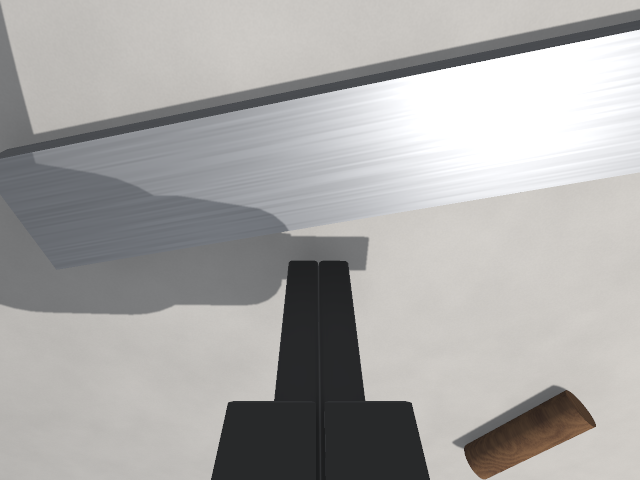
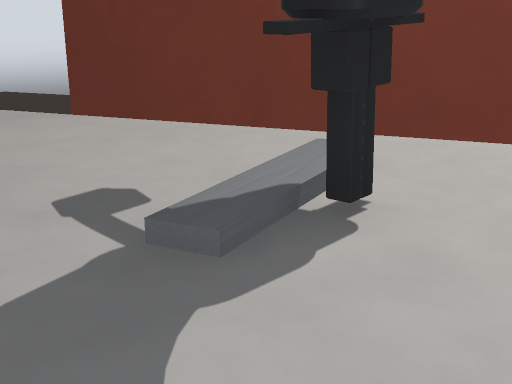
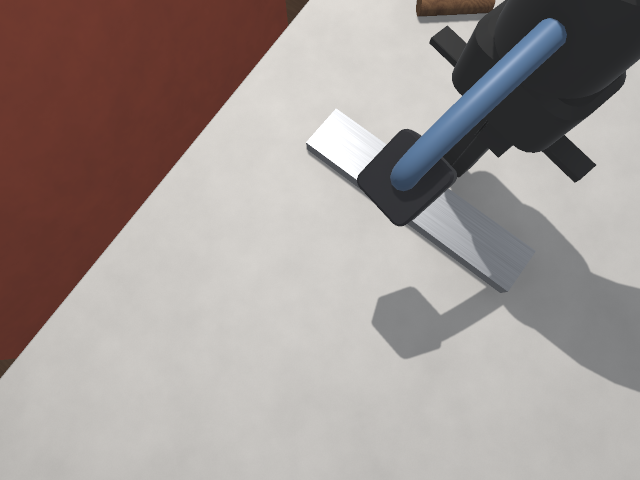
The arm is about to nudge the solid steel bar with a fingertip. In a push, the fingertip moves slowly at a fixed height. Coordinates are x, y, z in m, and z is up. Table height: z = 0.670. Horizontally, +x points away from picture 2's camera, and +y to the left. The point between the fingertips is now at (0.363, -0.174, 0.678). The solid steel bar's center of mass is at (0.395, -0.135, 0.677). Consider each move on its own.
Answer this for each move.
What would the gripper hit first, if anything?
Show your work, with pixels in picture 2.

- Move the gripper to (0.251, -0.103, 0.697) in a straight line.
Path of the gripper's tip: (349, 196) to (211, 231)
Height above the table: 0.008 m to 0.027 m
Nothing is in the way.
Answer: Nothing

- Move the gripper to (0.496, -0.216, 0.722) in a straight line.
Path of the gripper's tip: (349, 196) to (383, 87)
Height above the table: 0.008 m to 0.052 m
Nothing is in the way.
Answer: Nothing
